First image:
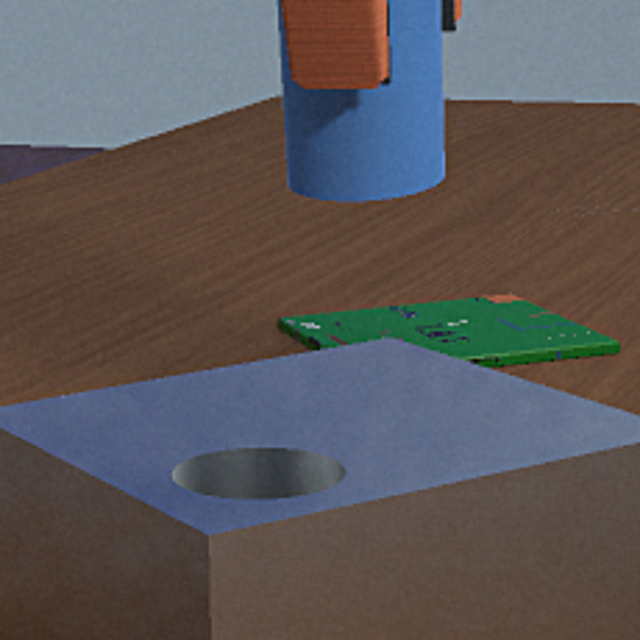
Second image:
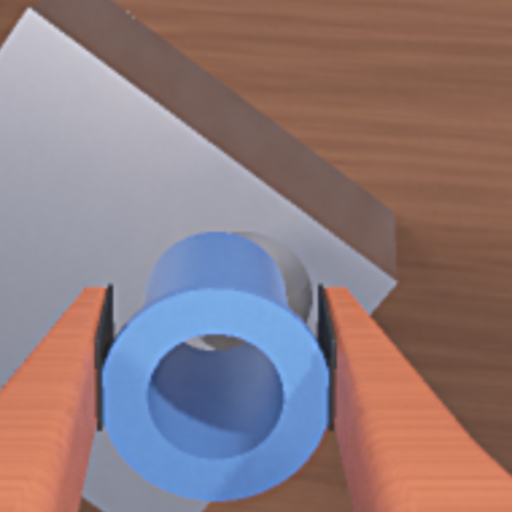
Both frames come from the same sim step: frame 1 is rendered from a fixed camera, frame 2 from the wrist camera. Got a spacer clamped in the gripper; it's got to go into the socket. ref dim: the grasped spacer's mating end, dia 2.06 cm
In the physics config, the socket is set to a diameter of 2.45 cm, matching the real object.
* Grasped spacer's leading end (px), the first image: (365, 178)
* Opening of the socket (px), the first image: (258, 472)
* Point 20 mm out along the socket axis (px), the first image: (256, 334)
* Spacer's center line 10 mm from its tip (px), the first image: (362, 103)
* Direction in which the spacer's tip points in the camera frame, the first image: [0.10, 0.91, 0.40]
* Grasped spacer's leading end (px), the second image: (215, 298)
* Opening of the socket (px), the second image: (245, 295)
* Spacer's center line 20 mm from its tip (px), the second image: (215, 354)
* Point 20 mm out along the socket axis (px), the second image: (233, 338)
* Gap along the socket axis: 42 mm
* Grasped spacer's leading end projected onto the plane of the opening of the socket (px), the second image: (244, 213)
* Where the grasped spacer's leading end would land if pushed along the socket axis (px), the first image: (365, 483)
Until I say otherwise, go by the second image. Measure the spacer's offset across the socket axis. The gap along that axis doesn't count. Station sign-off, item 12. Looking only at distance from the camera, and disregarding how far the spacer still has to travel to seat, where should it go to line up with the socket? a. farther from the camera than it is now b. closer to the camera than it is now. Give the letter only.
a
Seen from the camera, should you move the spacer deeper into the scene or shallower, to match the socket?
Deeper
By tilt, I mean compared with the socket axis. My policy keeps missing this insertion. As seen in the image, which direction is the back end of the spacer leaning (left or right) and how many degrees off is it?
Right, 7 degrees
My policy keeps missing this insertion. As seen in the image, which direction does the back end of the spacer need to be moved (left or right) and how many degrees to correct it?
Left, 7 degrees
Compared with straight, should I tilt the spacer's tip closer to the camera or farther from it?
Closer to the camera.
